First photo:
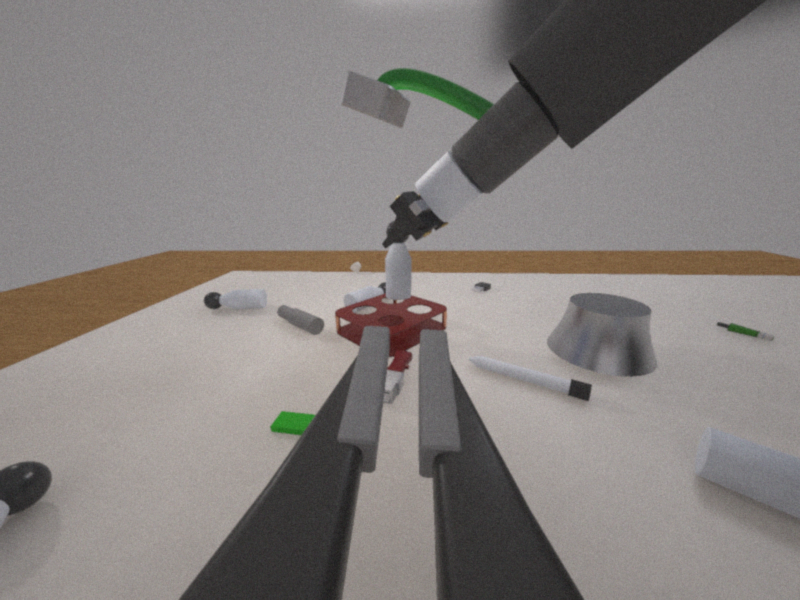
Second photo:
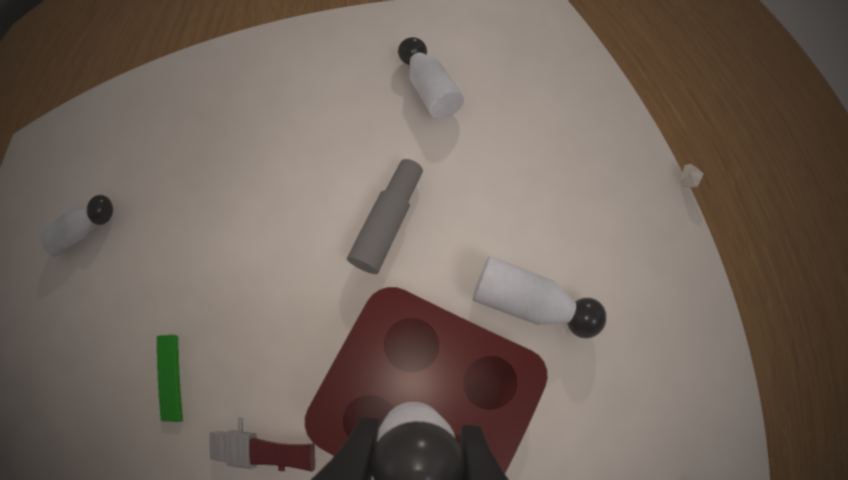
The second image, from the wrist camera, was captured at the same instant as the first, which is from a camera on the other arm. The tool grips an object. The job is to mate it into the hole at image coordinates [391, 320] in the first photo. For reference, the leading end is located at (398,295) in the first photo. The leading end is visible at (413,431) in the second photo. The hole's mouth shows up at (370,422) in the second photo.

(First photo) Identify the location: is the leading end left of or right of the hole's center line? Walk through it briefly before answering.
Leading end at (398,295), hole at (391,320)
Gap along the axis ≈ 18.6 mm
Pushed straight in, it lands at (398,313)
Its miss has a component of 8.0 px right
Scale that way ≈ 1.01 px/mm
Offset = 8.0 / 1.01 = 7.9 mm
Answer: right
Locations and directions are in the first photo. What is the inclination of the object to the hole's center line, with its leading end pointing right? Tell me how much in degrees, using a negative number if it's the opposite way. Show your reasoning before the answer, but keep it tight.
Leading end at (398,295)
50 mm back along its center line: (398,245)
If it were straight, that would be at (397,245)
The difference has a component of 0.6 px right
At about 1.06 px/mm, that's 0.6 / 1.06 = 0.6 mm
Its back end leans asin(0.6 / 50) = 1° that way, so its leading end points left
Answer: -1
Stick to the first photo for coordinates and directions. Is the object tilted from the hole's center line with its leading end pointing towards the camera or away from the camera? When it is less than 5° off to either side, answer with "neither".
neither
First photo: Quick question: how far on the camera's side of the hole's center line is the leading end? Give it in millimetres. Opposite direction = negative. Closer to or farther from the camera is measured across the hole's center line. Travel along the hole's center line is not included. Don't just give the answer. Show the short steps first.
Leading end at (398,295), hole at (391,320)
Gap along the axis ≈ 18.6 mm
Pushed straight in, it lands at (398,313)
Its miss has a component of 7.1 px away from the camera
Scale that way ≈ 0.4 px/mm
Offset = 7.1 / 0.4 = 17.7 mm
Answer: -17.7
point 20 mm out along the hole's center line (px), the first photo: (390,300)
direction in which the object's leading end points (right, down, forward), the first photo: [0.01, 0.94, 0.33]
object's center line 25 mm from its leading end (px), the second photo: (414,441)
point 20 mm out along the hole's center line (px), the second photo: (365,427)
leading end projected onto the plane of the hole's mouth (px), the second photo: (413,426)
